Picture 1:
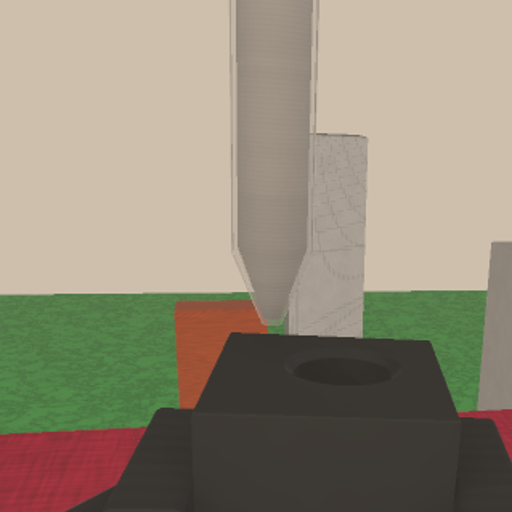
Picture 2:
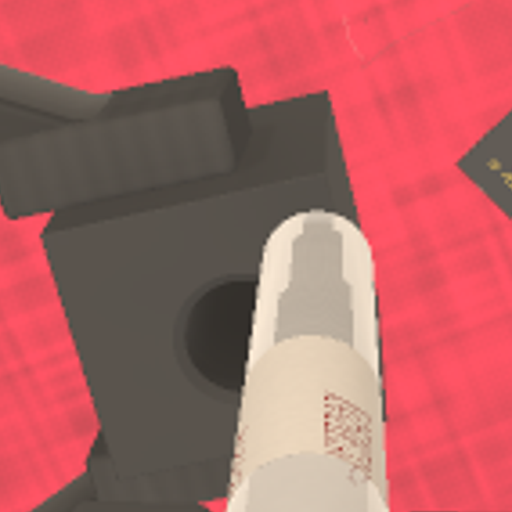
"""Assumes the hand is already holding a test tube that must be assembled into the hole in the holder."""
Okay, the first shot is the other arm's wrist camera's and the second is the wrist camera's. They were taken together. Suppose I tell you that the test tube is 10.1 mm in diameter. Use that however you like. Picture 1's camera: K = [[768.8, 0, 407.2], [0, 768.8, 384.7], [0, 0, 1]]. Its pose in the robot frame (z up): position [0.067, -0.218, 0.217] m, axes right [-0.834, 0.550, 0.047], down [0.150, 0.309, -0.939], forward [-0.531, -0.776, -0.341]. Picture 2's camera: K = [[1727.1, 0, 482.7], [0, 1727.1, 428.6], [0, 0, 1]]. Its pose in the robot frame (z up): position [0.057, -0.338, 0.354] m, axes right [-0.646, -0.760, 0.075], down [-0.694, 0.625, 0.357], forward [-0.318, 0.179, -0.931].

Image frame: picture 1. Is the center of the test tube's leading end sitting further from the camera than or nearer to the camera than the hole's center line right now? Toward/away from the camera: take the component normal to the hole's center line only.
further
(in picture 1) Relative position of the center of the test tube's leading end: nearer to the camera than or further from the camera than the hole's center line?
further
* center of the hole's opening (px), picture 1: (343, 365)
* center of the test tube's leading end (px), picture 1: (271, 323)
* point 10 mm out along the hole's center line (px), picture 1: (346, 283)
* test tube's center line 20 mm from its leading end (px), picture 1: (273, 164)
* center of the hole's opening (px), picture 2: (243, 340)
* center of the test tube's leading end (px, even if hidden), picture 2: (318, 237)
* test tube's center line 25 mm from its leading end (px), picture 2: (315, 318)
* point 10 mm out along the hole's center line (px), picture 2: (238, 375)
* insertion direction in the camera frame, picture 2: [-0.08, -0.38, 0.92]
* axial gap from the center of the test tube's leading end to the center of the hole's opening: 2.0 mm
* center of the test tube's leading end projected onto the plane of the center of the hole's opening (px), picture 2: (318, 232)
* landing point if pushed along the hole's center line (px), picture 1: (271, 337)
